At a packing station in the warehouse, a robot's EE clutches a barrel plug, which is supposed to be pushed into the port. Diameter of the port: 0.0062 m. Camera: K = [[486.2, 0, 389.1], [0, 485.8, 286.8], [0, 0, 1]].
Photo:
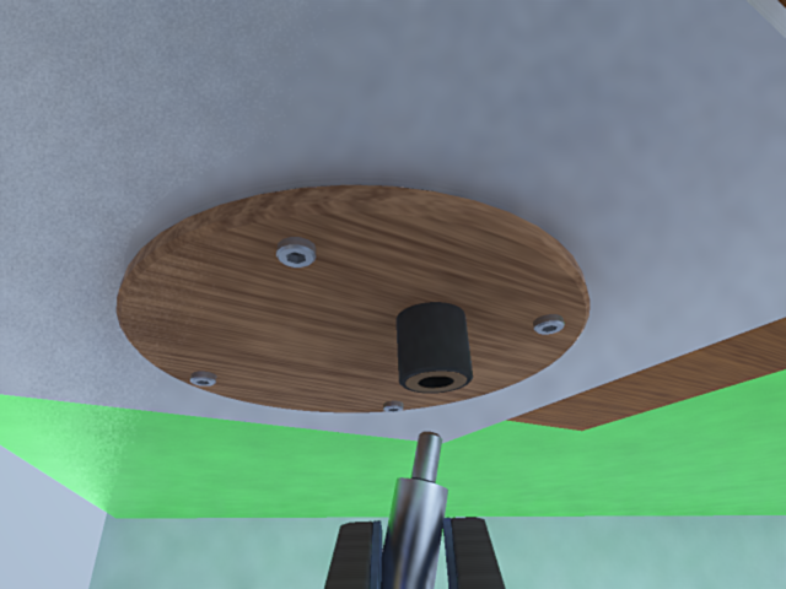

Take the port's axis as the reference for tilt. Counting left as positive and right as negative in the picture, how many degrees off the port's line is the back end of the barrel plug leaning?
14.2°

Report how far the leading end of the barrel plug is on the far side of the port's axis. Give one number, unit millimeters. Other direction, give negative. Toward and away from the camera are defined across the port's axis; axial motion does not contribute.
+32.5

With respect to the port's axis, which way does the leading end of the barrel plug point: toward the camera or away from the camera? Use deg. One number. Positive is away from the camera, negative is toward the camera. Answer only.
0.0

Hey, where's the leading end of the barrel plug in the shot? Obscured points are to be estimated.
(431, 433)

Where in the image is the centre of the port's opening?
(435, 382)

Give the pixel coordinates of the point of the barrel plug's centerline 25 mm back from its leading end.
(409, 557)

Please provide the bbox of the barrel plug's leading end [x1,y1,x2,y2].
[422, 431, 439, 436]

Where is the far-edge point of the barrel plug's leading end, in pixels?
(431, 435)

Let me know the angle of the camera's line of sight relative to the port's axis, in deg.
70.6 degrees

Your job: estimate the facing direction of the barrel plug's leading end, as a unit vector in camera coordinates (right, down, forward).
[0.21, -0.85, 0.48]

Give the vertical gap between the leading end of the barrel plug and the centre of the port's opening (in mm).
0.6 mm

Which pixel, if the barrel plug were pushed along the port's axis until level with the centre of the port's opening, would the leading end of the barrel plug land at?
(430, 430)
